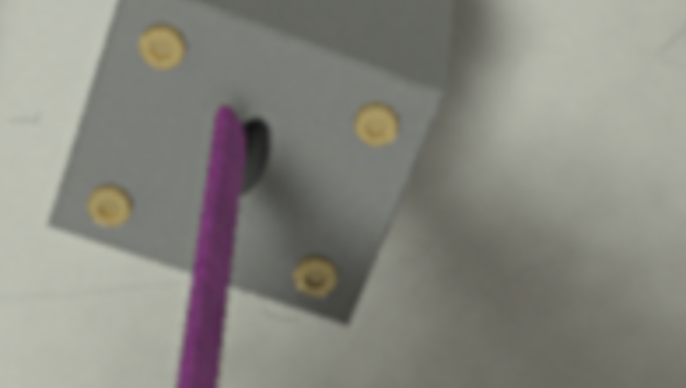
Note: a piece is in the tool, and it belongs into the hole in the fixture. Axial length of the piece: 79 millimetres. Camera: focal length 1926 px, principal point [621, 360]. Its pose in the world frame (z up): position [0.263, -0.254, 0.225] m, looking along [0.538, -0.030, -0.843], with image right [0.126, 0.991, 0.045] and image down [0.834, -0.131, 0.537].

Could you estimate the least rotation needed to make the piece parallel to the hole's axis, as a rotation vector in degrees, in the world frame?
[2, -6, 0]

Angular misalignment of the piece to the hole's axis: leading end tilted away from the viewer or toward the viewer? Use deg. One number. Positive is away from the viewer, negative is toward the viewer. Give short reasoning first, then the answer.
If it were straight, the piece would be seen about 27° from end-on
It's seen about 32° from end-on
Its tail end leans 32 - 27 = 5° away from the viewer, so its leading end points toward the viewer
So: -5

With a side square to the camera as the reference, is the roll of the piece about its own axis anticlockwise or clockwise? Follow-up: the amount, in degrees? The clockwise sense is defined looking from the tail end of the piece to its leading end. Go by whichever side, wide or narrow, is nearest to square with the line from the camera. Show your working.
Across its leading end, its midline runs from [219, 139] to [240, 138]
Square to the camera, that would run from [219, 137] to [240, 140]
So it's rolled about 13° anticlockwise
So: 13° anticlockwise

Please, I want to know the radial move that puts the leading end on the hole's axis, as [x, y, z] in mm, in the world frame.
[3.3, 0.8, 0.0]

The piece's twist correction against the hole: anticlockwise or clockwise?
The twist correction is clockwise.

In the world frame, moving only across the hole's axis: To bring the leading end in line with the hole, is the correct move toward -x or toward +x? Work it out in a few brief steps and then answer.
Move to the right ≈ 2.2 mm, along [0.45, 0.89, 0.00]
Move away from the viewer ≈ 2.6 mm, along [0.89, -0.45, 0.00]
x: 2.2 × 0.45 + 2.6 × 0.89 = 3.3 mm
So: +x

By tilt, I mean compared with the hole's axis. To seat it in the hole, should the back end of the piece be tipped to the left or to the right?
left

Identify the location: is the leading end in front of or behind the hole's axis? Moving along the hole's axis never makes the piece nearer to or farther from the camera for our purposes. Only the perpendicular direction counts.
in front

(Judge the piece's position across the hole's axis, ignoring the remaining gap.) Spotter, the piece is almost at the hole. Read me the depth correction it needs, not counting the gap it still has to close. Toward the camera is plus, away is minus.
-2.6 mm
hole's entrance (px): [246, 157]
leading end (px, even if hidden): [229, 138]
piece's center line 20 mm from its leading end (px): [215, 250]
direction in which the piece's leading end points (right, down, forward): [-0.09, -0.61, 0.78]
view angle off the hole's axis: 28°
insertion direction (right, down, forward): [-0.05, -0.54, 0.84]
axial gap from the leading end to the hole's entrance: 2.0 mm
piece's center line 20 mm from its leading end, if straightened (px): [202, 232]
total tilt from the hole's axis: 6°
